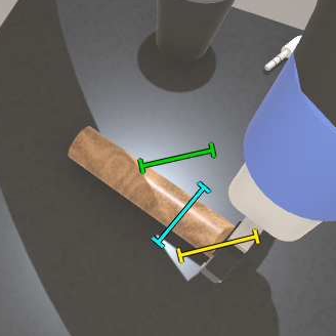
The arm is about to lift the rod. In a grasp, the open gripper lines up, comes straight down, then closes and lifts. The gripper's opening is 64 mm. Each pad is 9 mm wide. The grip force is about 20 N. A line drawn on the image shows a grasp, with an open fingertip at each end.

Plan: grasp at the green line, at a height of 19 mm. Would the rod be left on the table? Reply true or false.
true
